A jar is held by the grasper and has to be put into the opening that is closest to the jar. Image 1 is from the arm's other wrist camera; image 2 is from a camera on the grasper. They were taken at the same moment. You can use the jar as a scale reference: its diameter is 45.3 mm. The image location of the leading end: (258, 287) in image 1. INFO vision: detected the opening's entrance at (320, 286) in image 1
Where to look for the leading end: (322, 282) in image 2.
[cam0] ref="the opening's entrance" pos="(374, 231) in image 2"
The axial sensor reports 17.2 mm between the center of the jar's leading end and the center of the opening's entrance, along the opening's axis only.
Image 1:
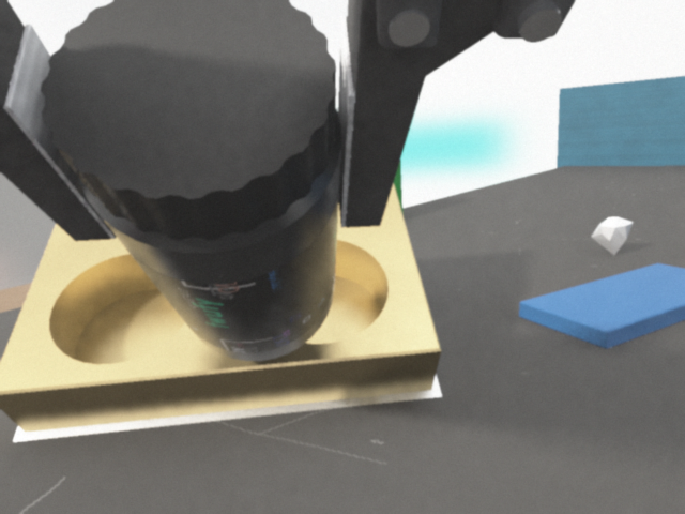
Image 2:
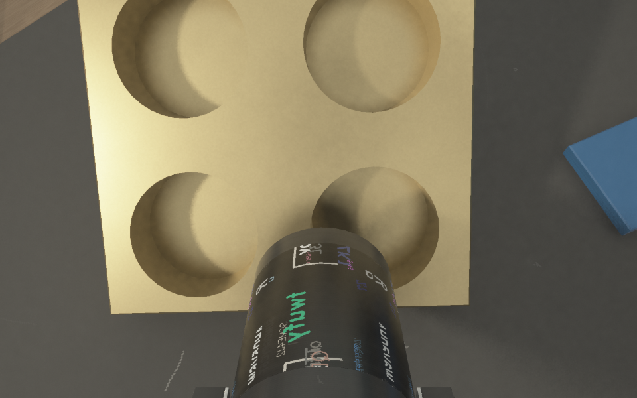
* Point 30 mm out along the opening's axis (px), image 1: (316, 222)
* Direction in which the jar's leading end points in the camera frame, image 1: [-0.03, 0.42, 0.91]
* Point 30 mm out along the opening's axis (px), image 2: (383, 253)
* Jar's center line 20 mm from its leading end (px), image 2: (322, 322)
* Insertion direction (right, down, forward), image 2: [0.01, -0.17, 0.99]
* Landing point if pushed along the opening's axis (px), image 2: (323, 266)
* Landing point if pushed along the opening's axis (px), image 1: (265, 321)
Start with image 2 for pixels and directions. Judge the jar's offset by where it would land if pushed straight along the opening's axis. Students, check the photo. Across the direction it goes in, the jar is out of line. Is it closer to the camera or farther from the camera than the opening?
Farther
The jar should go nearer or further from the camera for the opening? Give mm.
Nearer, 10.7 mm.
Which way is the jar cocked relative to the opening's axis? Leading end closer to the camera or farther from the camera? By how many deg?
18° closer
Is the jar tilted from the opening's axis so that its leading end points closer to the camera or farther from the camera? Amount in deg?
18° closer
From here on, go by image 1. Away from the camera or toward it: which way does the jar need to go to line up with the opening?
away
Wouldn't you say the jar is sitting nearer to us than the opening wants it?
Yes
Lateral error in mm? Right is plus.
-19.5 mm
